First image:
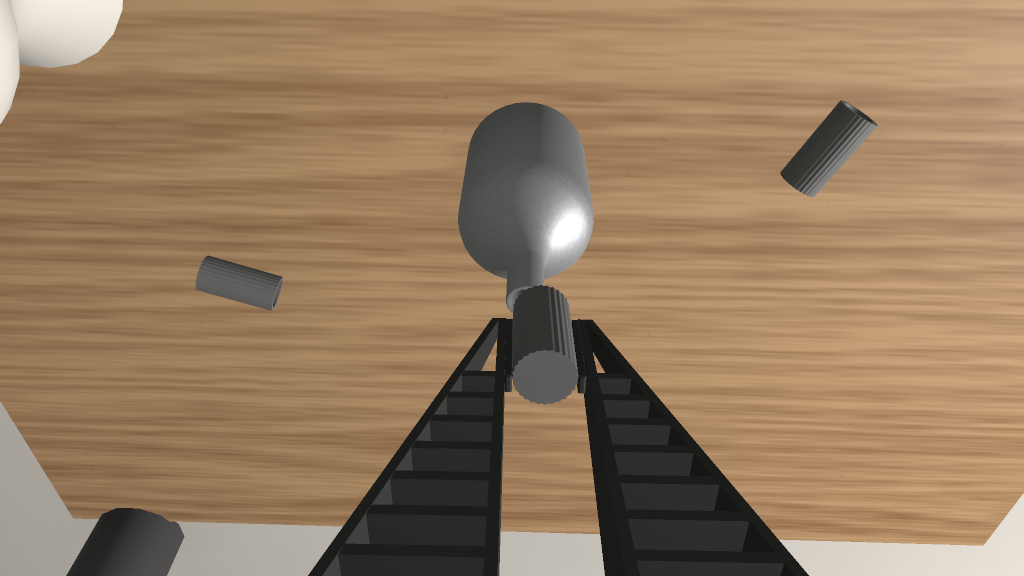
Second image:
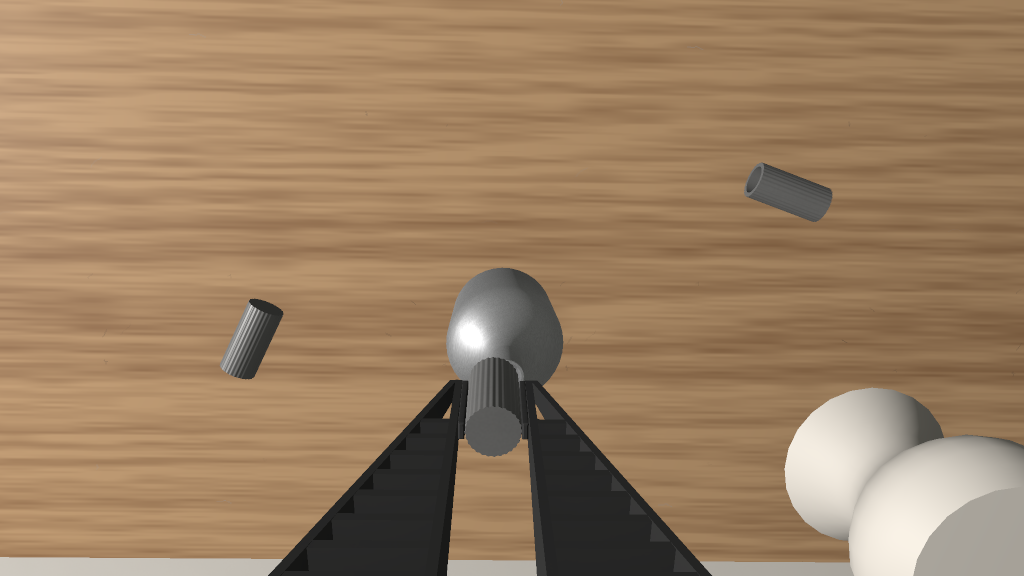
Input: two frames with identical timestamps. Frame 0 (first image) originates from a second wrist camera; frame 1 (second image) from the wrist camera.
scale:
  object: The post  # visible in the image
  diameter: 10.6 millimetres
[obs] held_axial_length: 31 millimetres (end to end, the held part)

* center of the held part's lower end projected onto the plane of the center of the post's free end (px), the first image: [541, 302]
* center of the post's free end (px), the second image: [507, 376]
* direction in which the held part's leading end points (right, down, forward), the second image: [-0.01, -0.32, 0.95]
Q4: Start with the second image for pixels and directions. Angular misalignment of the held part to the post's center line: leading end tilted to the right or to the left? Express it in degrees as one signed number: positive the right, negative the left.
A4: +1
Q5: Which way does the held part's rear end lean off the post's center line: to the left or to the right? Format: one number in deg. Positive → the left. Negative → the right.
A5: +1
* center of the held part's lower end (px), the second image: [493, 379]
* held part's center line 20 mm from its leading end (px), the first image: [543, 351]
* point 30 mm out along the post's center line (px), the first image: [525, 379]
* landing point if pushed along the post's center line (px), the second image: [493, 376]
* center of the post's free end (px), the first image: [525, 302]
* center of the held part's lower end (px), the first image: [541, 310]
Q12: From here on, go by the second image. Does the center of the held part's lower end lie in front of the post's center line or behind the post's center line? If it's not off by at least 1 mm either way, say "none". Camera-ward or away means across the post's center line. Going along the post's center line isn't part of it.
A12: none
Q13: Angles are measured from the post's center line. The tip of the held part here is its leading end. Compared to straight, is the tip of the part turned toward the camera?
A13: Yes
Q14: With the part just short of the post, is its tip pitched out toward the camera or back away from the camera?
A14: Out toward the camera
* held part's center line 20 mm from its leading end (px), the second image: [493, 411]
